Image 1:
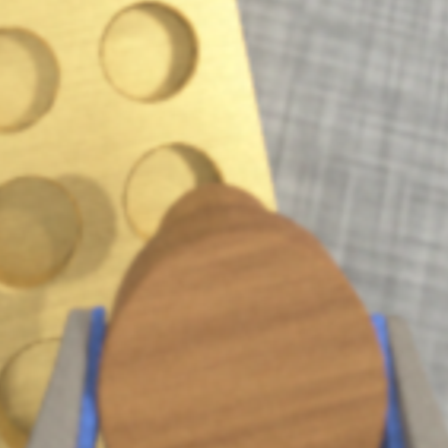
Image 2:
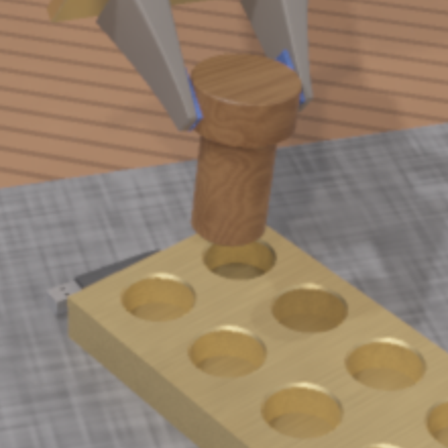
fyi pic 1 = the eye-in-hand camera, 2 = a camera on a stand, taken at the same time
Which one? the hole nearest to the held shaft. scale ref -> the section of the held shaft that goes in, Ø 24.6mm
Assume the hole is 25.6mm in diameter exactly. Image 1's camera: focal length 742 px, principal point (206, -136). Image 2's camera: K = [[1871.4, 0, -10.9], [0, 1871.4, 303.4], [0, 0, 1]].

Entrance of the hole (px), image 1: (175, 198)
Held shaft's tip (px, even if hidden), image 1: (217, 248)
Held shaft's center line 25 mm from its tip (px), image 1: (225, 295)
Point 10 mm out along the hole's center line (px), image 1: (180, 205)
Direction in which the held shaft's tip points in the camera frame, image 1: [-0.04, 0.21, 0.98]
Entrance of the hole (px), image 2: (227, 351)
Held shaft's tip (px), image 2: (227, 230)
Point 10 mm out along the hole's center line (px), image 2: (228, 329)
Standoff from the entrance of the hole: 53 mm
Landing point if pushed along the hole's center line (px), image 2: (222, 353)
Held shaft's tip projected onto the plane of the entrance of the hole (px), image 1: (182, 197)
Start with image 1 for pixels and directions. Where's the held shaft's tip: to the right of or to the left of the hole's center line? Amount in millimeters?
2 mm right
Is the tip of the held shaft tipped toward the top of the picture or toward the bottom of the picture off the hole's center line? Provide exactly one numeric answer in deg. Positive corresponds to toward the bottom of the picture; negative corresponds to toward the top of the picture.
-3
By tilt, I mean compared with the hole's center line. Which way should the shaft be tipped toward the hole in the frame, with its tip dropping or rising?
dropping
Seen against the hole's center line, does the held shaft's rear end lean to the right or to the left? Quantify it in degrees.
6° left
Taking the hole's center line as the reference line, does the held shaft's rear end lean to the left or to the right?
Left
